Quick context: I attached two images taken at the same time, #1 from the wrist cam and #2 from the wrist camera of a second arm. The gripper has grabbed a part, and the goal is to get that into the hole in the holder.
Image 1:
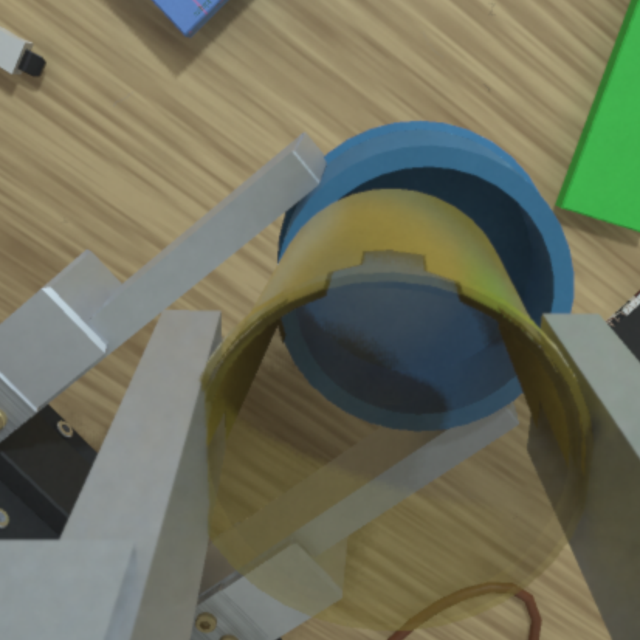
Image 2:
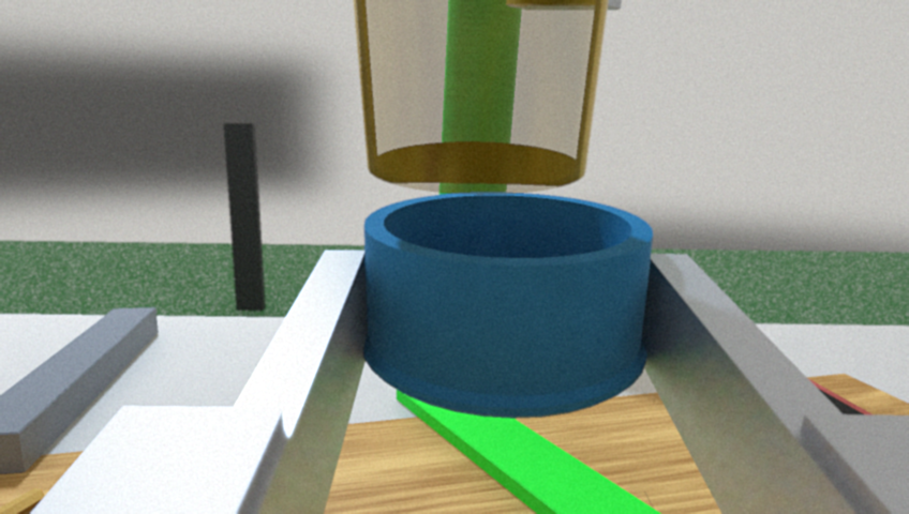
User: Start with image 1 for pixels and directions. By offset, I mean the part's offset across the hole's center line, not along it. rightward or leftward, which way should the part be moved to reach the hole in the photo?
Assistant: rightward
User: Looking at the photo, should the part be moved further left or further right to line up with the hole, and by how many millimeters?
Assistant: Further right, 6.4 mm
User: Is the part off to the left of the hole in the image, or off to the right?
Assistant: It's off to the left.
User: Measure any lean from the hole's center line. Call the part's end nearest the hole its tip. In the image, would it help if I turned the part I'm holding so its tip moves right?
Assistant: No
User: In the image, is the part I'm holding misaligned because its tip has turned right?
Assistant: Yes
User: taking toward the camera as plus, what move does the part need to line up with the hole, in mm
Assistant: -3.9 mm
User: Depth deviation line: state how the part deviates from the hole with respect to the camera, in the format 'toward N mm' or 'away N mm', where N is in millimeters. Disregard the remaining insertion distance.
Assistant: toward 3.9 mm
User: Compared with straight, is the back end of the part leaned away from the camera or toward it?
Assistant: Away from the camera
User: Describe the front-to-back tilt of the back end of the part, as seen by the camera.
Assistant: Leaning away from the camera
